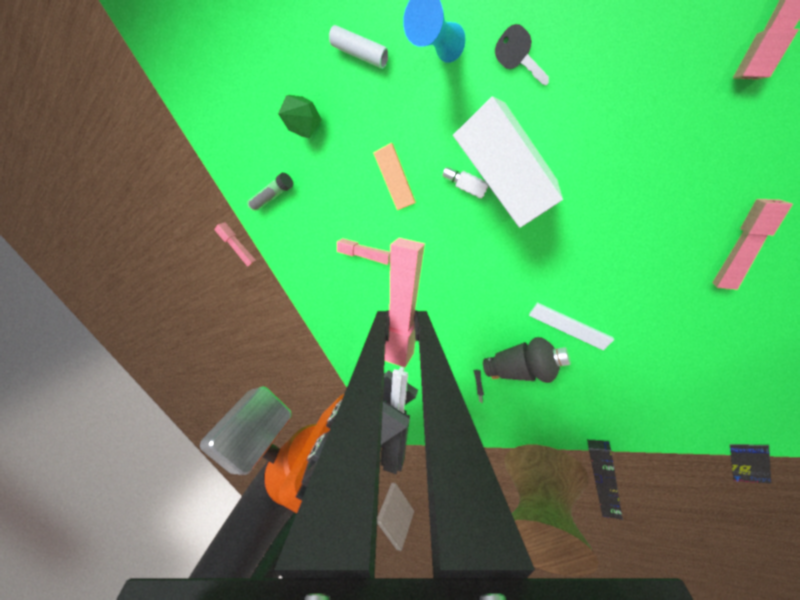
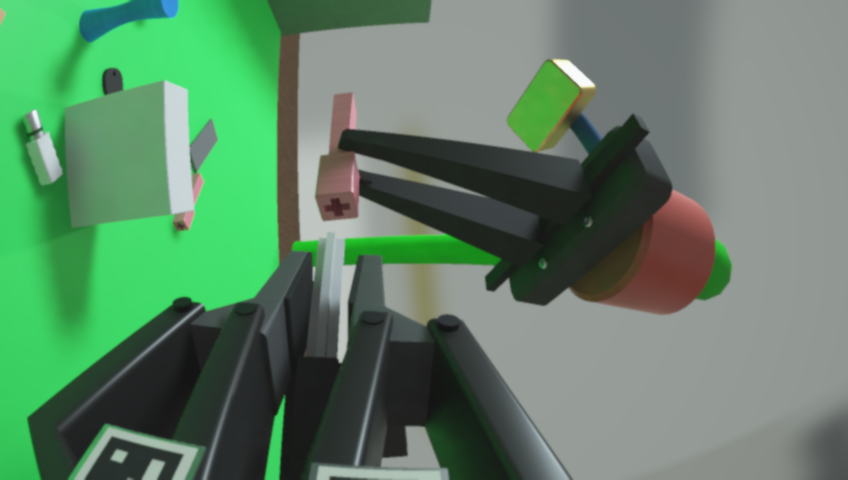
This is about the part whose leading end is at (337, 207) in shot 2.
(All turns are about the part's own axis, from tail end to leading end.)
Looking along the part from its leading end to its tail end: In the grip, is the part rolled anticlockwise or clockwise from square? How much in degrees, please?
24.0 degrees anticlockwise
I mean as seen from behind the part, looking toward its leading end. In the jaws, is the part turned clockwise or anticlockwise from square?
Clockwise
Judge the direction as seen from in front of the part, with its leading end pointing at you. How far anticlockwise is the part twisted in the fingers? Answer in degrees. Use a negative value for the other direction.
24.0
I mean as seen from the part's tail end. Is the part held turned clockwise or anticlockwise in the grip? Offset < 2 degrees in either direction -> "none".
Clockwise
